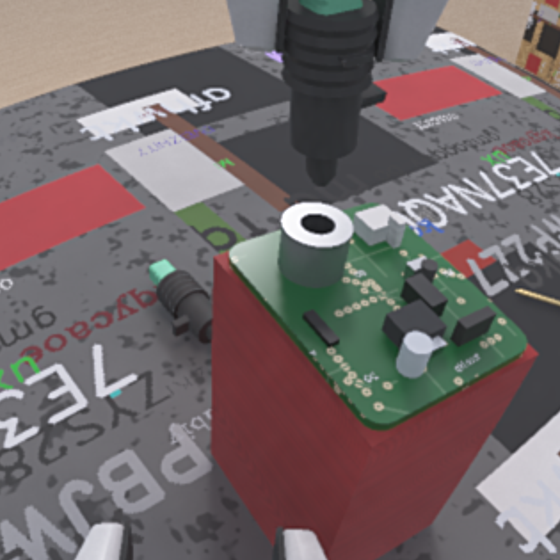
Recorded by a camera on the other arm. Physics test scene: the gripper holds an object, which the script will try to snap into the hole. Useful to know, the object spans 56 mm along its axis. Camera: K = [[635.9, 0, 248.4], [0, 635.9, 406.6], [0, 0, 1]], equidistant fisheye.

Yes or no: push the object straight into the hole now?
No. Tilt the object's top 4° right and 7° away from the camera, pivoting on its bottom. Move the object 0.8 mm right and 1.1 mm toward the camera. Then guide it straight in.
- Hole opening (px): (317, 223)
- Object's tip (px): (320, 181)
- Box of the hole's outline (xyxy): [300, 213, 334, 234]
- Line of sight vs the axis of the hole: 53°
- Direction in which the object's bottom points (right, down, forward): [0.03, 0.51, 0.86]
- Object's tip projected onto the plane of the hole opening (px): (314, 220)
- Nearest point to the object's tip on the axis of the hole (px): (324, 184)
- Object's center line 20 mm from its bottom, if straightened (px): (332, 102)
